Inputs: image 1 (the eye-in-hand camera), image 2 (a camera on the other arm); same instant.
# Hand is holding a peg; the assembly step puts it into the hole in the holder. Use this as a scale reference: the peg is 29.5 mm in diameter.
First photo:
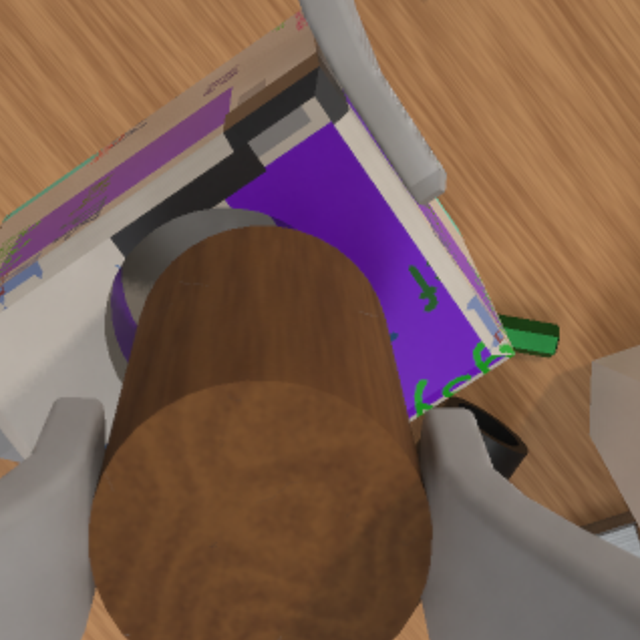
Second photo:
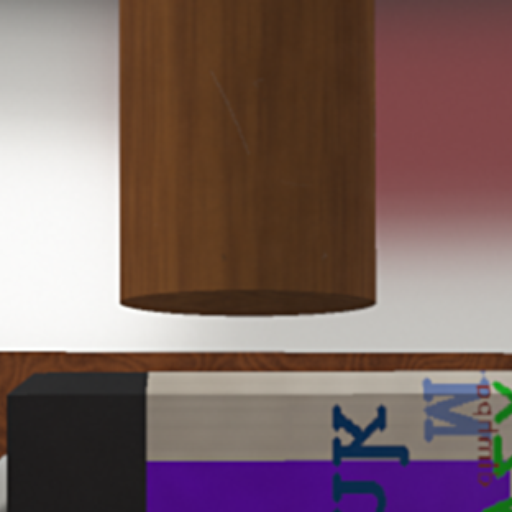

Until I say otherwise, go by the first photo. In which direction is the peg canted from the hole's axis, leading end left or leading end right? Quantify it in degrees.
0°
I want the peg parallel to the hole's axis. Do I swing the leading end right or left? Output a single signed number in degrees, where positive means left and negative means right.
0
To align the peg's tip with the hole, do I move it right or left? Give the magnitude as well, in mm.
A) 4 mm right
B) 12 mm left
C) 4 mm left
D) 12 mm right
C
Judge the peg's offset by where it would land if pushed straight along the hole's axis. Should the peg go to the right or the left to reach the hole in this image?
The left
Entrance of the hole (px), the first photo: [226, 327]
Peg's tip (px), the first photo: [262, 348]
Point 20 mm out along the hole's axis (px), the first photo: [222, 377]
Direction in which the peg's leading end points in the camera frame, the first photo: [-0.01, -0.31, 0.95]
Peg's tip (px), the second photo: [248, 304]
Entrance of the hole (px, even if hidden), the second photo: [279, 380]
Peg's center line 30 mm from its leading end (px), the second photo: [247, 44]
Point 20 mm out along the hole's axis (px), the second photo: [278, 203]
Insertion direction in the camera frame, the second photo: [0.00, 1.00, -0.03]
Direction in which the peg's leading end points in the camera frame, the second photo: [0.00, 1.00, -0.03]
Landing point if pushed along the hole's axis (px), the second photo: [248, 381]
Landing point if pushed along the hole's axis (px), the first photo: [262, 327]
